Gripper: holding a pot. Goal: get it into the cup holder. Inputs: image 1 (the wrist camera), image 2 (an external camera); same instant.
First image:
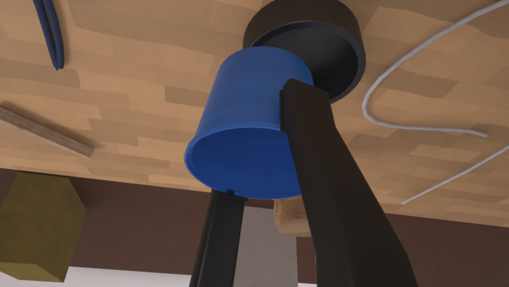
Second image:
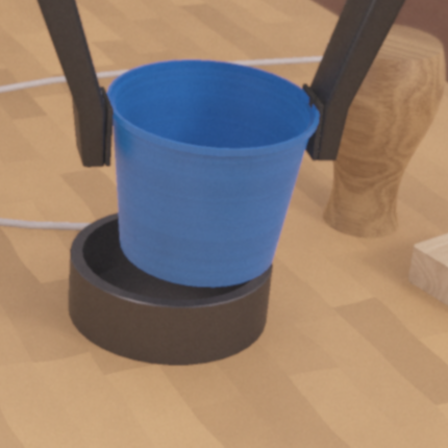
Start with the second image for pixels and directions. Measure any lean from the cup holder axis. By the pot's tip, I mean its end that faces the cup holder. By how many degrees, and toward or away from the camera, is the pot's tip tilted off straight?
2 degrees, away from the camera.

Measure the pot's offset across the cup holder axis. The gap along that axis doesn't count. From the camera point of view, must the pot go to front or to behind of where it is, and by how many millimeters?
To behind, 21 mm

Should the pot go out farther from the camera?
Yes

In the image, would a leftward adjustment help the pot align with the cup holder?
Yes

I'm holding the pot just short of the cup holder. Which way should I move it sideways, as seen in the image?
Left.
